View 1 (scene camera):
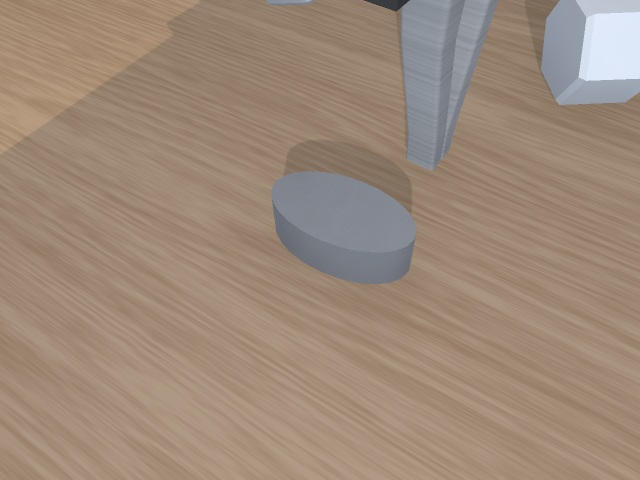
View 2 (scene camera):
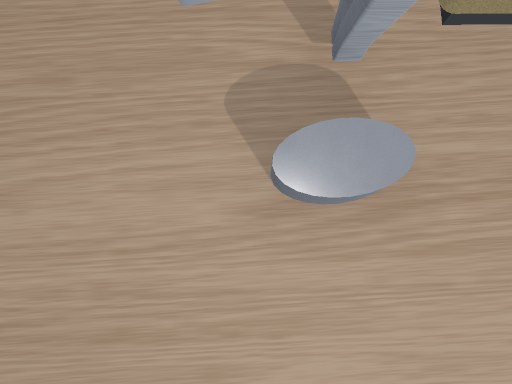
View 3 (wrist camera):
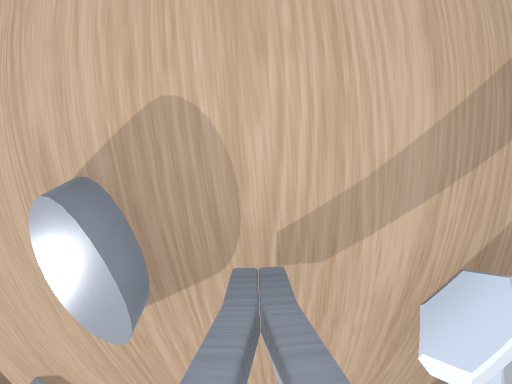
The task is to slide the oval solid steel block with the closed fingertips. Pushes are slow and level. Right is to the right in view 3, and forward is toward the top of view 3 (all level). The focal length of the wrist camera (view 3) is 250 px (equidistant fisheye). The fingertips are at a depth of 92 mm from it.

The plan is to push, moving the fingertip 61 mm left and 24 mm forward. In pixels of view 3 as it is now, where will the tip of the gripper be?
[100, 225]

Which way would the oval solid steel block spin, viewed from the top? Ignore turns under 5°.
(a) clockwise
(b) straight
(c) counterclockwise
c
